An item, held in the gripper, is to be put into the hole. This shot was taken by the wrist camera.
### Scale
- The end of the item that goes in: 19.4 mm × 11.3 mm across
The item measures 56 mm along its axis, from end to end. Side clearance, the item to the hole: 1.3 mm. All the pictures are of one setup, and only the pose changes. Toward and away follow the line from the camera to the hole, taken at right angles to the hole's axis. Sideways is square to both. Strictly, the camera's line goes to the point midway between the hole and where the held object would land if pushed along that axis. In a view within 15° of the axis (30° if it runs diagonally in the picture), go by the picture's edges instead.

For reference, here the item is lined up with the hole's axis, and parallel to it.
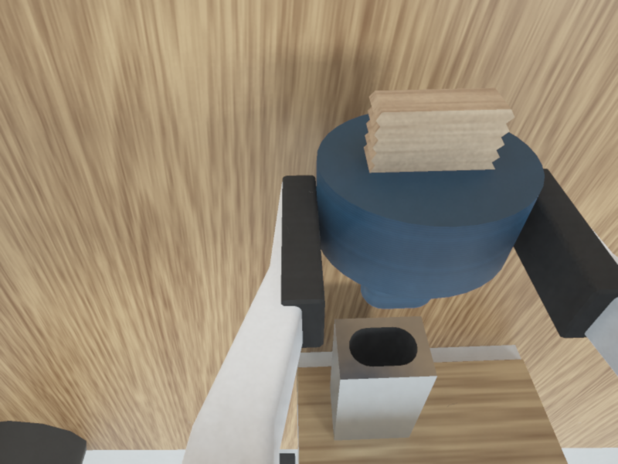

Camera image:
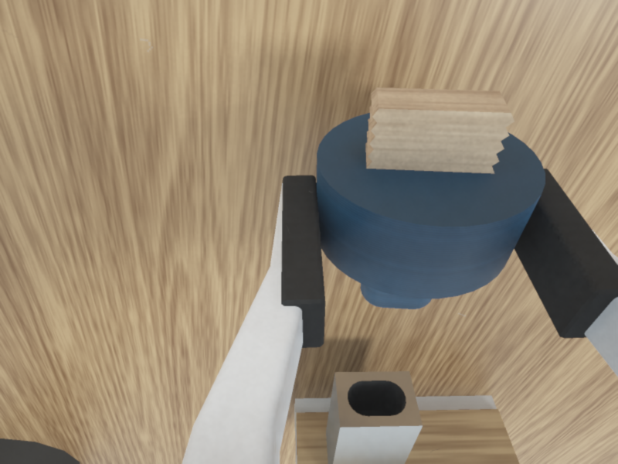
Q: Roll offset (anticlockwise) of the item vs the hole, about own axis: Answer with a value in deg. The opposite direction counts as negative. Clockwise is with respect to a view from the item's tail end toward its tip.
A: -6

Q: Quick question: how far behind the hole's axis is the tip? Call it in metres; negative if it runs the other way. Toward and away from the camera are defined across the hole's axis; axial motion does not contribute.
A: -0.004

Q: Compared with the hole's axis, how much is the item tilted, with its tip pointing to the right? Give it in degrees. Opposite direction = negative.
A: 1

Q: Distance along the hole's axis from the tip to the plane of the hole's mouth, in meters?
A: 0.062 m

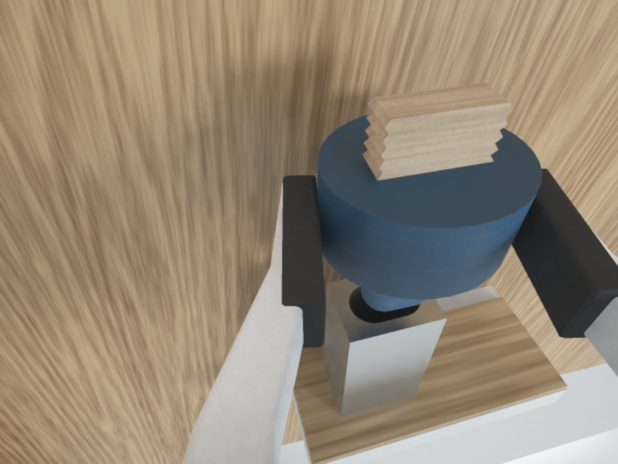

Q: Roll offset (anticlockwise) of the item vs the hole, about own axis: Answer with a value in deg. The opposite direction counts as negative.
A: -1

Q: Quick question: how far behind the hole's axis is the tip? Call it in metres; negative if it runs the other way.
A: -0.004

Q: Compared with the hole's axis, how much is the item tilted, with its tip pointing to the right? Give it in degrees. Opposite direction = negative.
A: 0

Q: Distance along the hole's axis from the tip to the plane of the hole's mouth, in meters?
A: 0.011 m

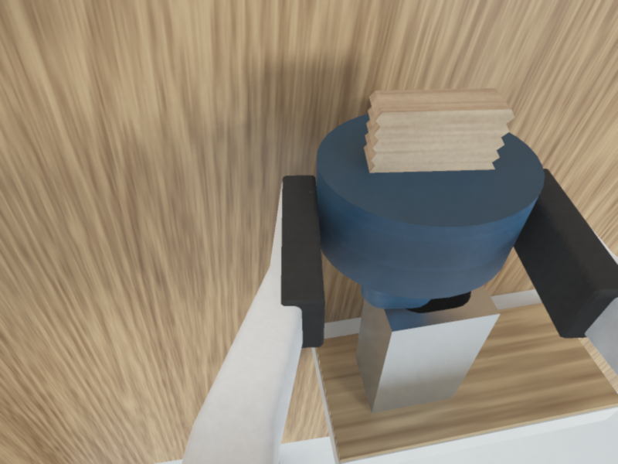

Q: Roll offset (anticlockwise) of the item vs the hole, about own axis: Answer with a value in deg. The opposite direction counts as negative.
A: -8

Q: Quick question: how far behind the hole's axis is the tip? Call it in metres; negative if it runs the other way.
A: -0.005

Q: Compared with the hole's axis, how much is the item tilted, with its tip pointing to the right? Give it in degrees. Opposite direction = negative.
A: 0

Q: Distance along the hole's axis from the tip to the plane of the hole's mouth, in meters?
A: 0.001 m
